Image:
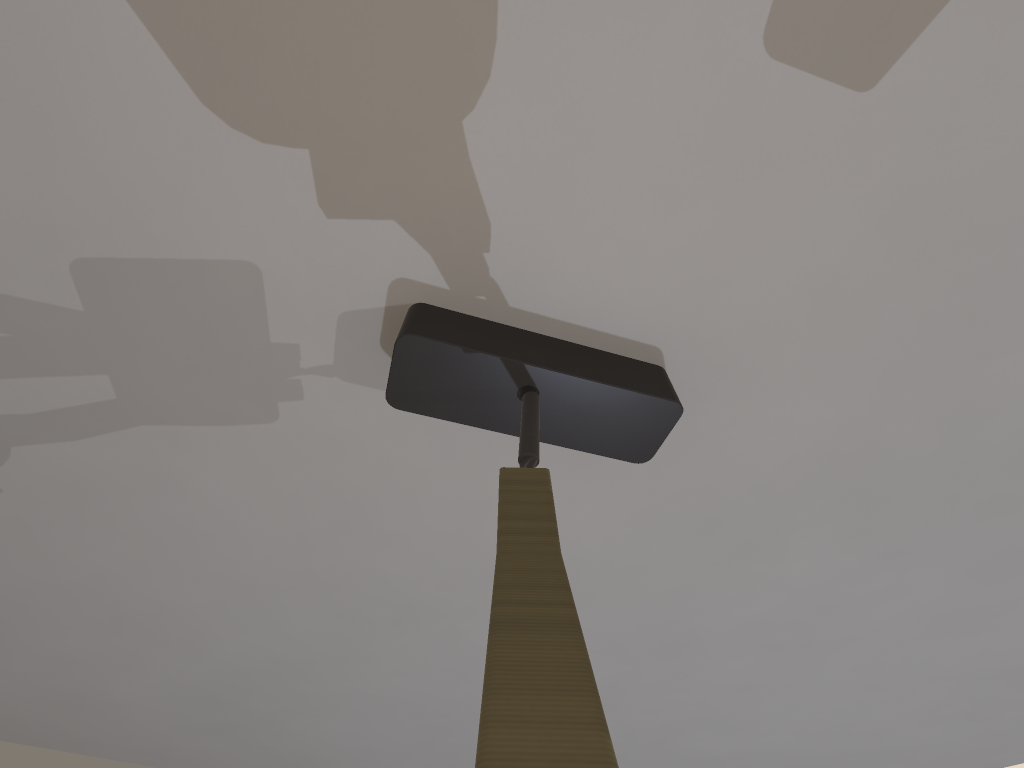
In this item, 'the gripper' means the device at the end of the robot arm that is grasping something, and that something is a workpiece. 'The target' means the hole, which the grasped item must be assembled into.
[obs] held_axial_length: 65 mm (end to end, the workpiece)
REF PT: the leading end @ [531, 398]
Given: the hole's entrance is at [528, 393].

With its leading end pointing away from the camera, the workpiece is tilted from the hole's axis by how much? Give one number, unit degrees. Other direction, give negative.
6.9

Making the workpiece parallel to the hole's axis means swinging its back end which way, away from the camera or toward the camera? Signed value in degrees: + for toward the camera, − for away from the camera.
-6.9

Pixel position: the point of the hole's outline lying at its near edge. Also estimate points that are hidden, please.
[527, 386]

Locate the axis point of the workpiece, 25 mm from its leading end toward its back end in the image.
[529, 450]

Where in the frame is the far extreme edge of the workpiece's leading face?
[531, 403]

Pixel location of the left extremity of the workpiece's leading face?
[524, 398]

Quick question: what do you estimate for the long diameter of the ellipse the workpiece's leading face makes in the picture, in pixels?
14 px

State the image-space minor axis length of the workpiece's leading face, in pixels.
12 px

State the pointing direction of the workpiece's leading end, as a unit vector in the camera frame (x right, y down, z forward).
[0.07, -0.48, 0.87]

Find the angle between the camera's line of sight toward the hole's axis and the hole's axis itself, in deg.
37.7 degrees

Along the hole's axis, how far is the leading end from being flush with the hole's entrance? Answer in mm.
2 mm

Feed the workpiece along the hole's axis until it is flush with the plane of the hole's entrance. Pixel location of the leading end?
[531, 393]

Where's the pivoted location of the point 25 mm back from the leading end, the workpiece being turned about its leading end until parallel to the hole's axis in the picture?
[534, 459]
